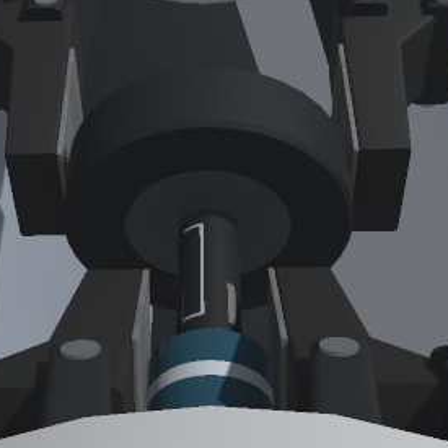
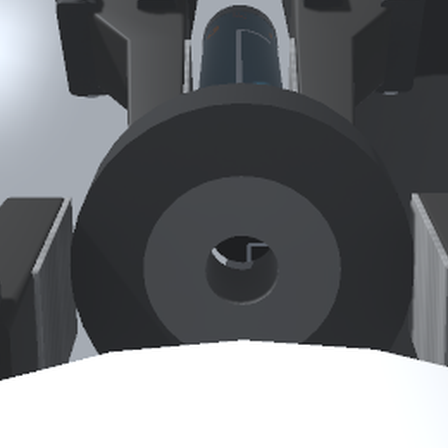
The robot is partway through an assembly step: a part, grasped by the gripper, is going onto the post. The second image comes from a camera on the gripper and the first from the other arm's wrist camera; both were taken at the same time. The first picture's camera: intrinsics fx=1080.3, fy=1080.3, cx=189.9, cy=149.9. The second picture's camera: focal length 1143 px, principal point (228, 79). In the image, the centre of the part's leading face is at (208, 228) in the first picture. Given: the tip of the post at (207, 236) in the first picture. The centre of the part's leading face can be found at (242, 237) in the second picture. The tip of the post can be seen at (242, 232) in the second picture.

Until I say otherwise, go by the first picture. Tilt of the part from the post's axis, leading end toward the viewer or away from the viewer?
Away
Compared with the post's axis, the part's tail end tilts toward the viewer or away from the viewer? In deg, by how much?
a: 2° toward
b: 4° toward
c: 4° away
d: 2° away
b
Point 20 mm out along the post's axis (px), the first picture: (206, 156)
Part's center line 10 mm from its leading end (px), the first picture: (207, 184)
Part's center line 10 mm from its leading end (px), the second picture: (242, 262)
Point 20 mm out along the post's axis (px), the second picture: (243, 295)
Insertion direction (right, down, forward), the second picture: [0.01, -0.29, 0.96]
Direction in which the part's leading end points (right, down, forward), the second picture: [0.01, -0.22, 0.97]
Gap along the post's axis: 1.8 mm
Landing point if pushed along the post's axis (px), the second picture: (242, 232)
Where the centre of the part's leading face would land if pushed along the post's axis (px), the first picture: (208, 236)
